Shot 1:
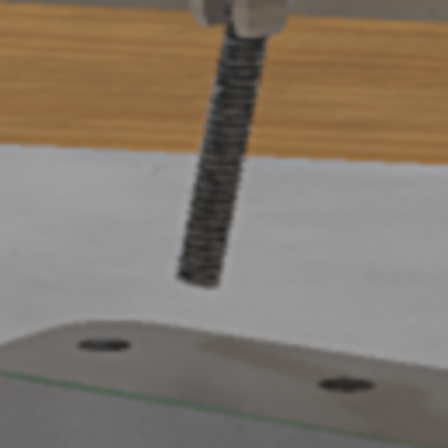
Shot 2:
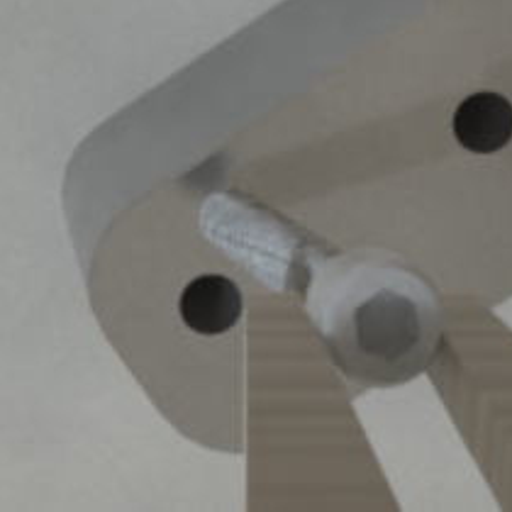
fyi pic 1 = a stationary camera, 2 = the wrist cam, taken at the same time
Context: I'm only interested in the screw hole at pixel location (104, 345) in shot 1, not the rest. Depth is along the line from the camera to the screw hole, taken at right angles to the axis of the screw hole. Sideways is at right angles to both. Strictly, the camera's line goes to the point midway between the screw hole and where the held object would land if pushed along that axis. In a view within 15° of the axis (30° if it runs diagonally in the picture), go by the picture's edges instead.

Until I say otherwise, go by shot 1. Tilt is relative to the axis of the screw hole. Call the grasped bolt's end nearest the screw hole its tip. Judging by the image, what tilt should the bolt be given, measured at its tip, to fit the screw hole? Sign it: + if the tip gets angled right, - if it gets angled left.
10.7°
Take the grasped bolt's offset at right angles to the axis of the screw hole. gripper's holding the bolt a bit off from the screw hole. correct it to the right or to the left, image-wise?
to the left
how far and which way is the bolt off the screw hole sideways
11.0 mm right
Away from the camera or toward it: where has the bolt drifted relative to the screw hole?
Away from it
